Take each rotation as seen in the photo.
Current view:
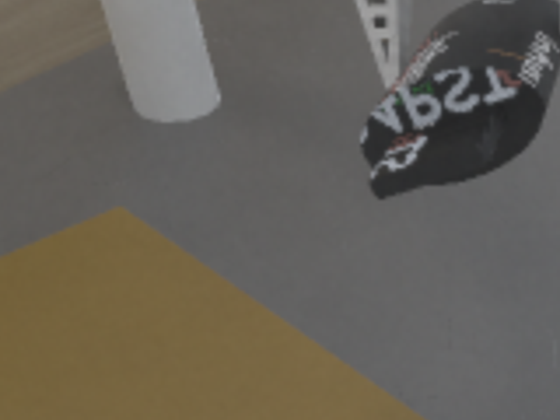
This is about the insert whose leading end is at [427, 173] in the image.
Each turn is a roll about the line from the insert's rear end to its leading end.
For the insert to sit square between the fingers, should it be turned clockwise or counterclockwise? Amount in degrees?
17.7° clockwise
